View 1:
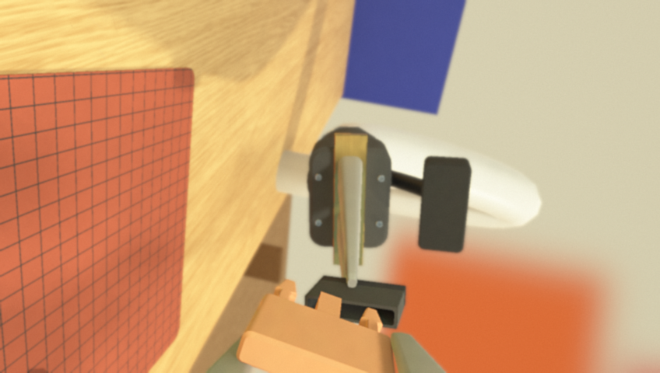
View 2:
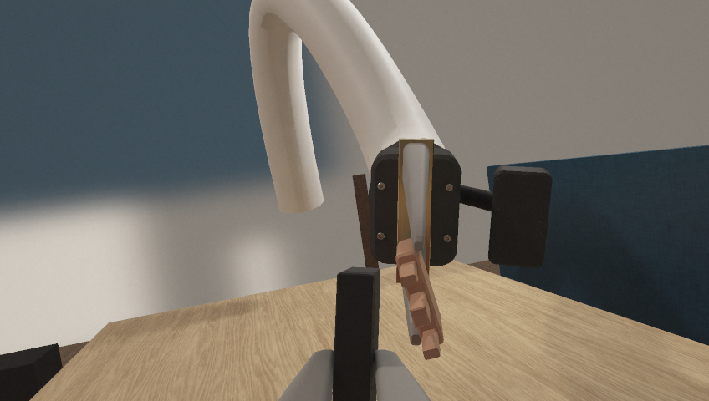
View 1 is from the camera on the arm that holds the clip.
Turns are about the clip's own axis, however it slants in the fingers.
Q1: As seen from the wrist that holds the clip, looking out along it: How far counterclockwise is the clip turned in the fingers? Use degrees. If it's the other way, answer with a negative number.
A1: -18

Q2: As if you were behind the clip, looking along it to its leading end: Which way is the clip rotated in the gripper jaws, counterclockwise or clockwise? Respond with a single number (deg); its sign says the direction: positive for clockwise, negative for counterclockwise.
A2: 18

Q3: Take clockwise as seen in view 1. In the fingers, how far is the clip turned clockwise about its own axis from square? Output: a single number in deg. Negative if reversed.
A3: 18

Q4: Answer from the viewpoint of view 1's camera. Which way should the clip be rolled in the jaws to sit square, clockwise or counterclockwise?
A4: counterclockwise

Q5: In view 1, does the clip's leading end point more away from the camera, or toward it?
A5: away
